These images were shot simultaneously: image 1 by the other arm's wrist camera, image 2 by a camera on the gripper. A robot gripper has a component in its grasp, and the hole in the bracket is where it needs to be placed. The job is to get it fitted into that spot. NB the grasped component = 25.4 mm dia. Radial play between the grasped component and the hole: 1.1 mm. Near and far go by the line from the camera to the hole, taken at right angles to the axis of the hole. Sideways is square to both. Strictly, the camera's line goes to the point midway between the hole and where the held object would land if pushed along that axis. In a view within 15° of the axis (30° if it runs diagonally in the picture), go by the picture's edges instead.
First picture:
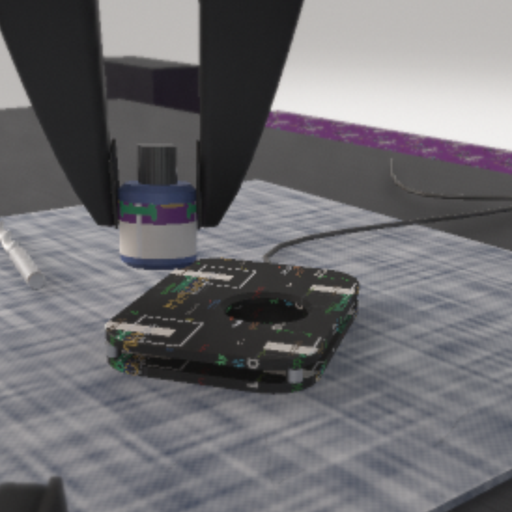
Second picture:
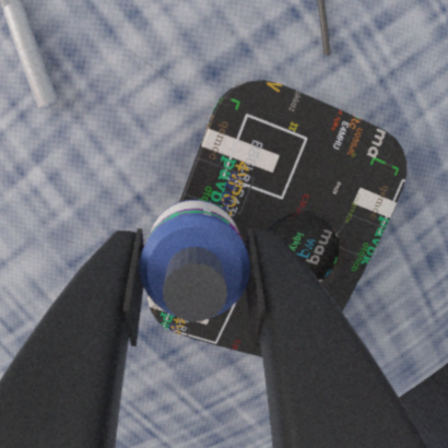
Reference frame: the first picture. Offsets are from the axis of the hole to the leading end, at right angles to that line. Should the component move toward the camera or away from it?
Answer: toward
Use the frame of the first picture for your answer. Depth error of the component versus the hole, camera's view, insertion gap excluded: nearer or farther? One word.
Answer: farther
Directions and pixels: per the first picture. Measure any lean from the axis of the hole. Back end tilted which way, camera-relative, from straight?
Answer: Away from the camera.
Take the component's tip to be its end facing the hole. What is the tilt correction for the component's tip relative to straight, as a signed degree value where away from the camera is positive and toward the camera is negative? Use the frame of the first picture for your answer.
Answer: +7°
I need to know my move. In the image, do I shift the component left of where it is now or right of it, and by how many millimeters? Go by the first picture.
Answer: Right of it, 35.8 mm
